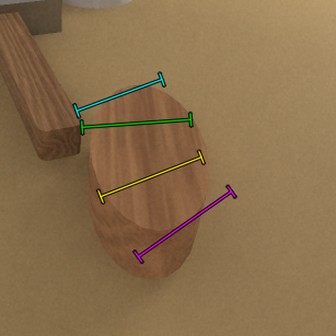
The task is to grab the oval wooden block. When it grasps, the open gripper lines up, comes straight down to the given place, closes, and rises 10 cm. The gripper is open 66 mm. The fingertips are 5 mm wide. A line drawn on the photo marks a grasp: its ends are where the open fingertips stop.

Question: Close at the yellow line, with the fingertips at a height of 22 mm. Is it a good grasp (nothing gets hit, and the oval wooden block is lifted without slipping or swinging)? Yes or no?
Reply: No
